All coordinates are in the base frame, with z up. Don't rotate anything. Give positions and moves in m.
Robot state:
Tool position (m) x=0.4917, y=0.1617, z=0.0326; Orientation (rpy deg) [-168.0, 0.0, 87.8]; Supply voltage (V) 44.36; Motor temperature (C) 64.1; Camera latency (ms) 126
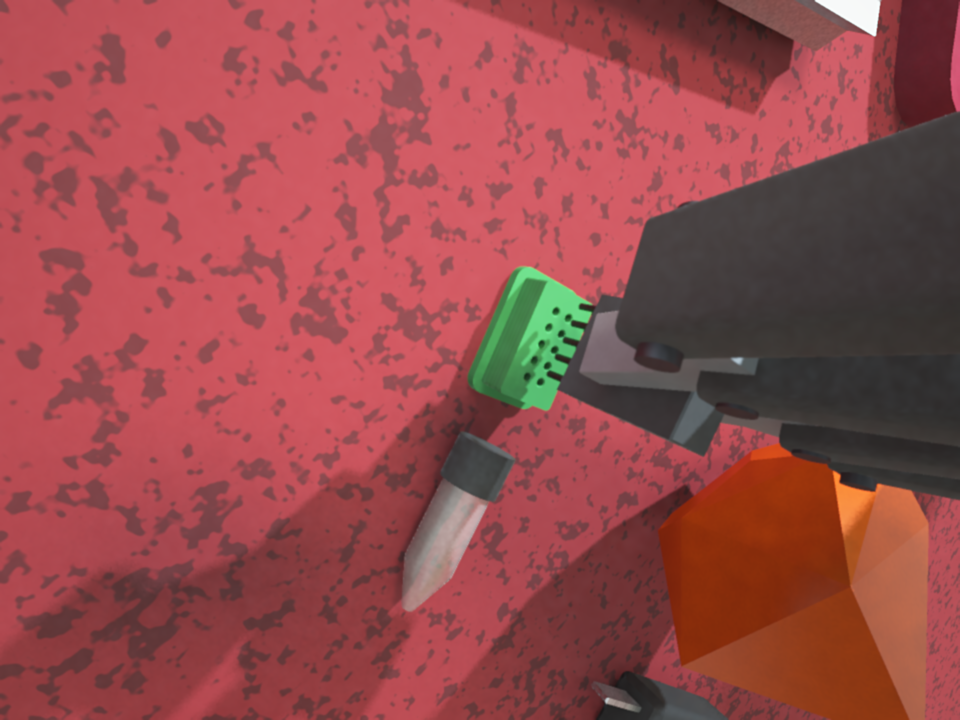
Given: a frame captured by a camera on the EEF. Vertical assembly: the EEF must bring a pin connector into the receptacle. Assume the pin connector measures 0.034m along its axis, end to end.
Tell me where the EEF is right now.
x=0.4917, y=0.1617, z=0.0326
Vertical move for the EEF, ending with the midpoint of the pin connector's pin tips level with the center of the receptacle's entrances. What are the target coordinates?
x=0.4917, y=0.1617, z=0.0265
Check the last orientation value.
[-168.0, 0.0, 87.8]
